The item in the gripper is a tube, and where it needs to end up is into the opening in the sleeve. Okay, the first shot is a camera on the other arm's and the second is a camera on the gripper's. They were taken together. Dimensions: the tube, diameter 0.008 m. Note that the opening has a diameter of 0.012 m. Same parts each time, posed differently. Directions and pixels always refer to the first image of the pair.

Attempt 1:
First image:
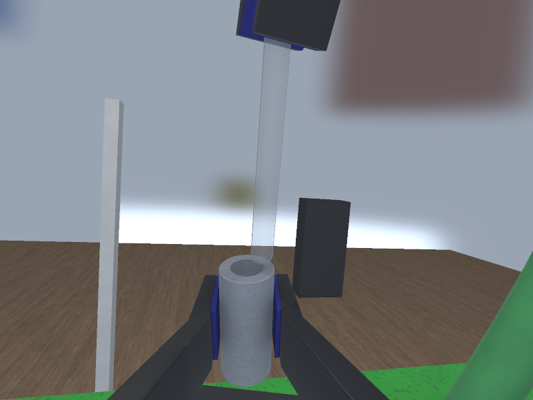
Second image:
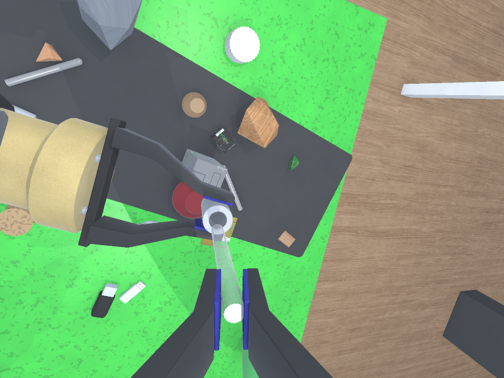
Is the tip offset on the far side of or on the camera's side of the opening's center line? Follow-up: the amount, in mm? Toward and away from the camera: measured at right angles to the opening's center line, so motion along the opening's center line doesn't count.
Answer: 1.1 mm to the far side
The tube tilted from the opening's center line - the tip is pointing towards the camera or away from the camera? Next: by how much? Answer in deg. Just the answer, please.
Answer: 0.9 degrees towards
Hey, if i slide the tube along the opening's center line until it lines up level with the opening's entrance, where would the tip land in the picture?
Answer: [261, 266]

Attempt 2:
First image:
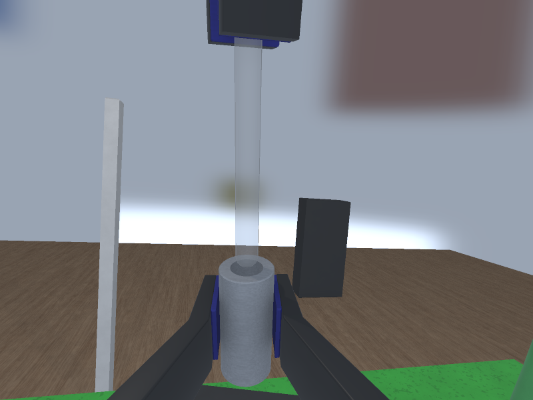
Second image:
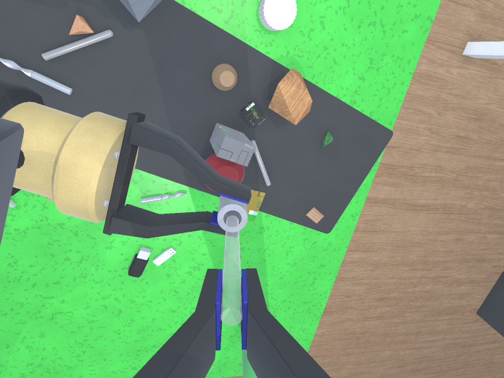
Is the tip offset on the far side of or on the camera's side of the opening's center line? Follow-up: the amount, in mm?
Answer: 0.0 mm
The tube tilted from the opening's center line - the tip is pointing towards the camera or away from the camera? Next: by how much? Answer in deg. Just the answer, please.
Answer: 0.0 degrees
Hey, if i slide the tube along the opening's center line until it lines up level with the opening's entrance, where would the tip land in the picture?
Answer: [246, 267]

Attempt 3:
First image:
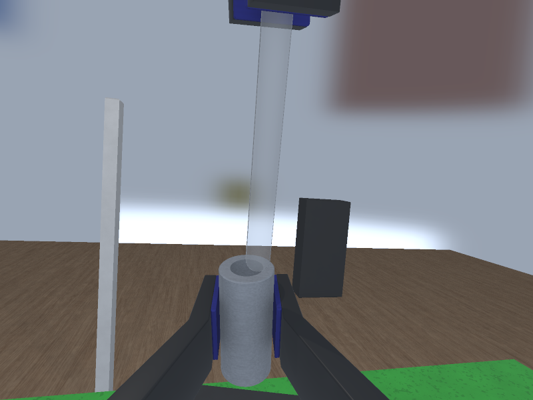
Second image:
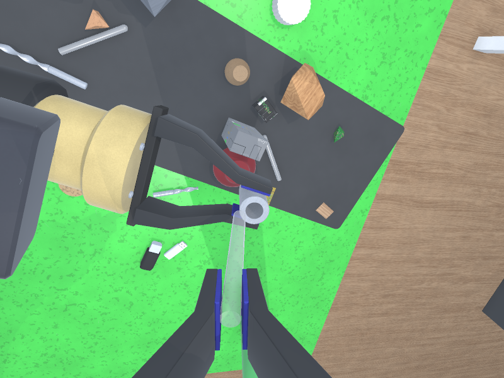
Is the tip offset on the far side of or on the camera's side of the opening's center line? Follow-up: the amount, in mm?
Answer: 9.2 mm to the camera's side
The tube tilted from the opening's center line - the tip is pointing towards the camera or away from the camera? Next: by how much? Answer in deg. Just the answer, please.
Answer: 1.7 degrees away
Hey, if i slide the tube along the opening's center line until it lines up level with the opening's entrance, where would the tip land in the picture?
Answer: [256, 281]

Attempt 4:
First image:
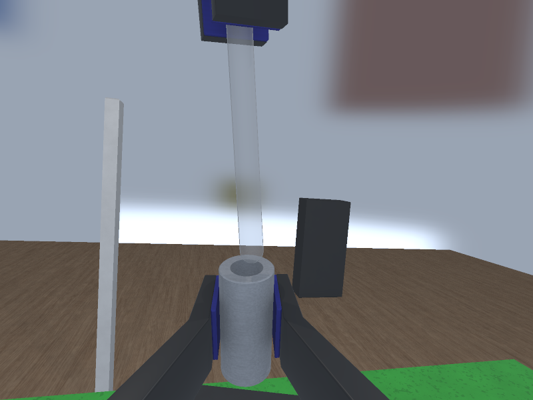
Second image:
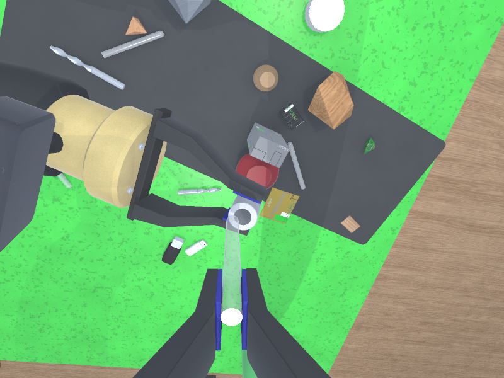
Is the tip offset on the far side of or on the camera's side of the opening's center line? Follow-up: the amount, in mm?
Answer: 5.7 mm to the camera's side
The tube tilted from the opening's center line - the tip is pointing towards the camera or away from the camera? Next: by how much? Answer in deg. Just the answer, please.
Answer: 9.5 degrees towards
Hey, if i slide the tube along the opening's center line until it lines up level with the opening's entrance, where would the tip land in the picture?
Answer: [252, 275]

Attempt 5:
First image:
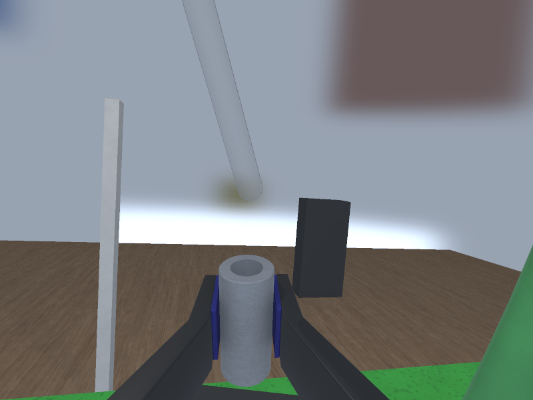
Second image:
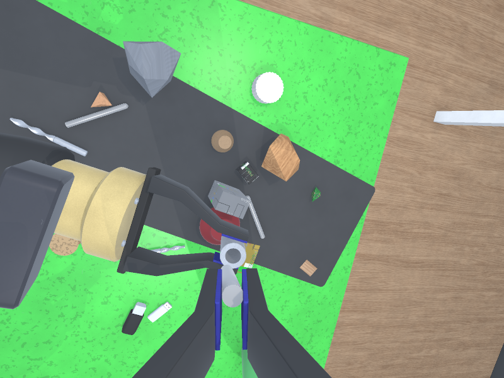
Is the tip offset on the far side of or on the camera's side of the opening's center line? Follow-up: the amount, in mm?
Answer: 4.6 mm to the camera's side
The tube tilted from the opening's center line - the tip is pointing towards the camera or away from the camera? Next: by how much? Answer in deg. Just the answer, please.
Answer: 3.6 degrees away
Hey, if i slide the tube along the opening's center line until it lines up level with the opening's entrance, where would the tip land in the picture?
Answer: [252, 274]
